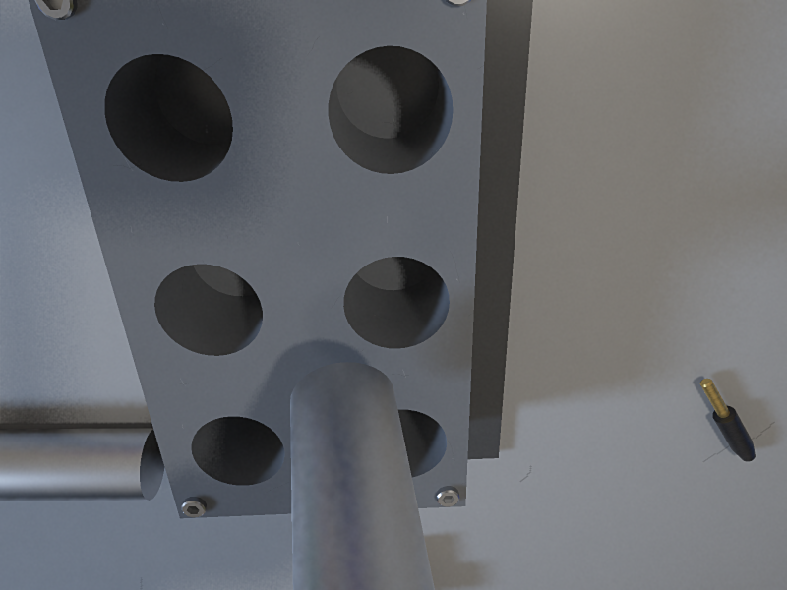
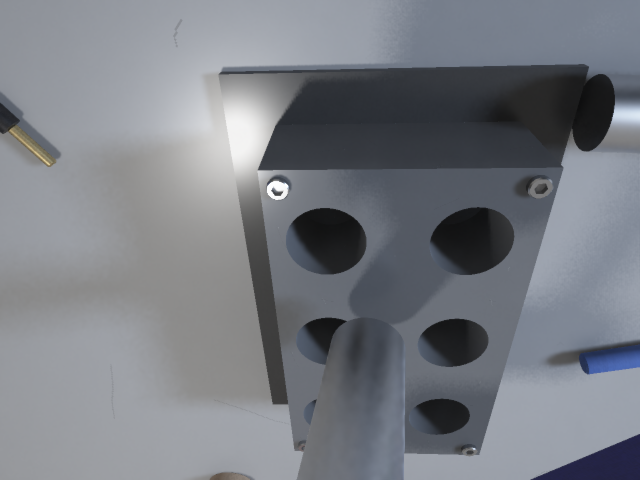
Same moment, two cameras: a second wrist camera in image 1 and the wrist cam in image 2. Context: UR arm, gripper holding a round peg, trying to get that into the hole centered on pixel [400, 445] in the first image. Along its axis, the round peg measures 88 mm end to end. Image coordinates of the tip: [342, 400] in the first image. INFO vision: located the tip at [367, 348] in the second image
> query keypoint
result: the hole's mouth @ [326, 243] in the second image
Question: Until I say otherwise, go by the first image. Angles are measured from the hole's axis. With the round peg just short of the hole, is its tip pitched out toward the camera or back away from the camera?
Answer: Out toward the camera
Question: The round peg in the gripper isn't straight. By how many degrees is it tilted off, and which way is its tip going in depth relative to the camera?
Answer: 9°, tip toward the camera
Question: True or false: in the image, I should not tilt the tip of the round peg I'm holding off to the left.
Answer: True
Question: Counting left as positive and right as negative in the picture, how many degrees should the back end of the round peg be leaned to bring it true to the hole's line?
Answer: 7°
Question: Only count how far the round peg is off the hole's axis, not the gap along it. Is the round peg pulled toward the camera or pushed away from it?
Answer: pulled
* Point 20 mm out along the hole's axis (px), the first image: [404, 502]
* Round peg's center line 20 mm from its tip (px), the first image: [351, 473]
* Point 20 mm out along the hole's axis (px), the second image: [322, 283]
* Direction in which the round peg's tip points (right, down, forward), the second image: [0.16, -0.43, 0.89]
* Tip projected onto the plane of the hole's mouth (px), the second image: [366, 312]
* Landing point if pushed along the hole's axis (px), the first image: [346, 358]
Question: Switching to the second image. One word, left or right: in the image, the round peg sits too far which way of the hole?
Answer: right
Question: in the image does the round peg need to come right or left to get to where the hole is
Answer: left
